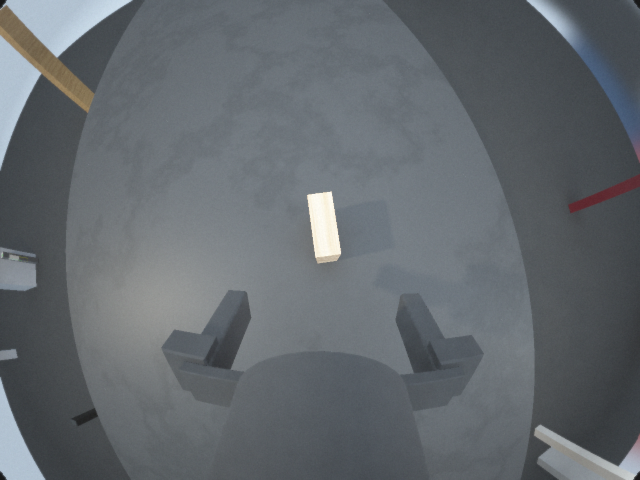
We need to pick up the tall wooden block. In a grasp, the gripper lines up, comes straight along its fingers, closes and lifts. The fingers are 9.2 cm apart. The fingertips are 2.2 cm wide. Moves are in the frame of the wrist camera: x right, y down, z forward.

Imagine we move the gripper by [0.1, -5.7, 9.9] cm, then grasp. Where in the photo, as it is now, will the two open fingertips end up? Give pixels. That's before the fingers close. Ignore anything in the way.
[276, 224] and [368, 225]

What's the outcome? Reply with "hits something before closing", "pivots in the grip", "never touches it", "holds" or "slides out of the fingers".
holds

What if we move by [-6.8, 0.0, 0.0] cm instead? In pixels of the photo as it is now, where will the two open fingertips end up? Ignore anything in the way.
[161, 297] and [286, 310]

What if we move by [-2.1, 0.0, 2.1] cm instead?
[229, 296] and [358, 301]

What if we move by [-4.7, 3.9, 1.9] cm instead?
[202, 343] and [321, 354]

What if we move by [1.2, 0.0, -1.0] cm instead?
[263, 311] and [420, 311]
